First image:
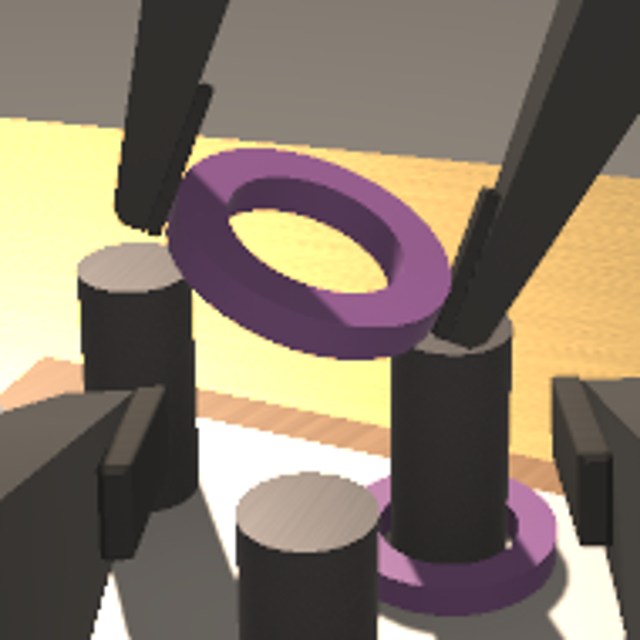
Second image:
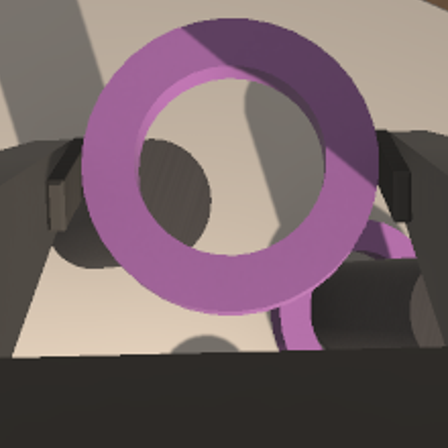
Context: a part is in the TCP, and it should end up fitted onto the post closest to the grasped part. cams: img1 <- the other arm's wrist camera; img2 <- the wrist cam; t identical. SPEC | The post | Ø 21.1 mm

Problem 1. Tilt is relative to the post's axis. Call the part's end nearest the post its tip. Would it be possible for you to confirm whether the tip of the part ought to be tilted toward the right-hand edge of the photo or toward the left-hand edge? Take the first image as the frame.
It ought to be tilted toward the right-hand edge.

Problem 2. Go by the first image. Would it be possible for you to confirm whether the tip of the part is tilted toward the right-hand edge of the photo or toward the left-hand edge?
It is tilted toward the left-hand edge.

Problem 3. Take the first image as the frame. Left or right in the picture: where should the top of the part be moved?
Left

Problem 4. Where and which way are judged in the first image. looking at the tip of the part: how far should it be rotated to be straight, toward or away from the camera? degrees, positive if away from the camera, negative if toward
-9°

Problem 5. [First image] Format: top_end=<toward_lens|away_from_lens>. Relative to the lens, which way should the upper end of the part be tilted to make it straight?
top_end=away_from_lens

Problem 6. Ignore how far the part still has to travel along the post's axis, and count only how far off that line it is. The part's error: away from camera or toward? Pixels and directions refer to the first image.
Toward the camera.

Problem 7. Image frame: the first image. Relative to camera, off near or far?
Near

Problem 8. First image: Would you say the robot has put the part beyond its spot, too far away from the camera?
No
